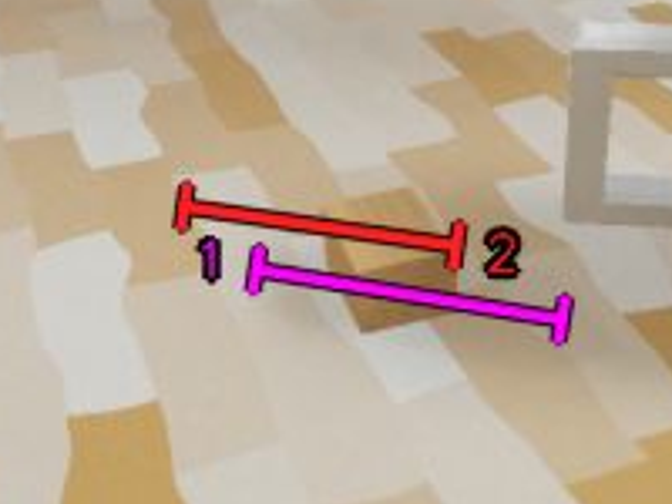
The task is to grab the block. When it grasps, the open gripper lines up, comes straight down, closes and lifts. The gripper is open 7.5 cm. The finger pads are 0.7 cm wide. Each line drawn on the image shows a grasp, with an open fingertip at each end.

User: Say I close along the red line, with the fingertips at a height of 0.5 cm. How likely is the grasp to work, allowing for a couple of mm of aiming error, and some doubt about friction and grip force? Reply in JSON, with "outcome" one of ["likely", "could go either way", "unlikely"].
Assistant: {"outcome": "unlikely"}
